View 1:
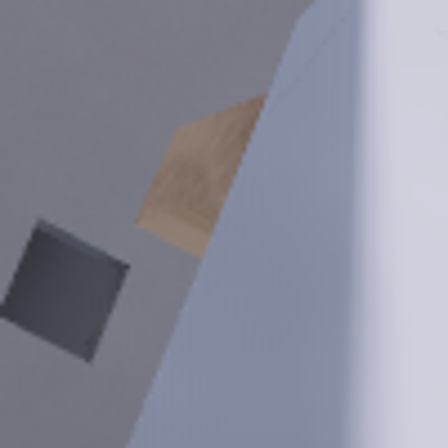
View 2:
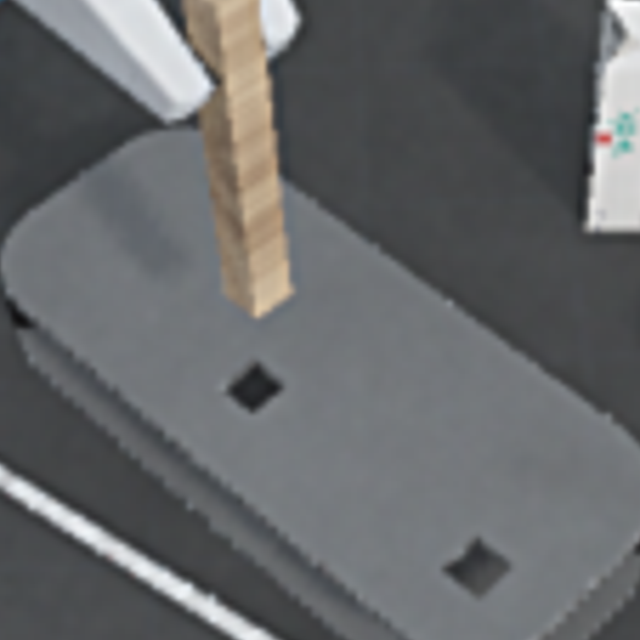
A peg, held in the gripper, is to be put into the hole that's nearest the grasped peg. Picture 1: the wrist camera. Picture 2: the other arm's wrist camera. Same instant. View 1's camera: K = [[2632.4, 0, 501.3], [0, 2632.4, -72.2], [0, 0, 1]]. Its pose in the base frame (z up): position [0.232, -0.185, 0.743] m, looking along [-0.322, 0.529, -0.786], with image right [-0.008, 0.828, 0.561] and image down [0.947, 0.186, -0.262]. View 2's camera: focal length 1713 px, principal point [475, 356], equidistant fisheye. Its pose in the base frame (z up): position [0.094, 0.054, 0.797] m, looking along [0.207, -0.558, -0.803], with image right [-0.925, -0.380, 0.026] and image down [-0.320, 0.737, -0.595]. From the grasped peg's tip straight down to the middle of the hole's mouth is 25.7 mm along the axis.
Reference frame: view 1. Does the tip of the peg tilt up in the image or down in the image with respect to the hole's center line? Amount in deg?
up, 1°
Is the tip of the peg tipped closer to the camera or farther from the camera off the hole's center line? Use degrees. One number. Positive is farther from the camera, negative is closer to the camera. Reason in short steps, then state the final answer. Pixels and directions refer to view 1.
If it were straight, the peg would be seen about 30° from end-on
It's seen about 22° from end-on
Its rear end leans 30 - 22 = 8° closer to the camera, so its tip points farther from the camera
So: 8
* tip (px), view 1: [201, 199]
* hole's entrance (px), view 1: [64, 290]
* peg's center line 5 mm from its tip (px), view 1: [227, 191]
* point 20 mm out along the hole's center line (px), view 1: [179, 248]
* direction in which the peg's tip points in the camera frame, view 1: [-0.47, 0.21, 0.86]
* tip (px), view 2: [258, 294]
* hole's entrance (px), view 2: [253, 386]
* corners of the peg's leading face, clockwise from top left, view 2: [225, 296], [259, 272], [291, 293], [256, 318]
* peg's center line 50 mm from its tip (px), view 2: [227, 50]
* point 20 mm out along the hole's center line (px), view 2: [243, 317]
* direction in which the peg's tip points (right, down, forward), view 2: [0.01, 0.69, 0.72]
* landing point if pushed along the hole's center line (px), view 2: [269, 384]
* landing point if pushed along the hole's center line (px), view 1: [50, 257]
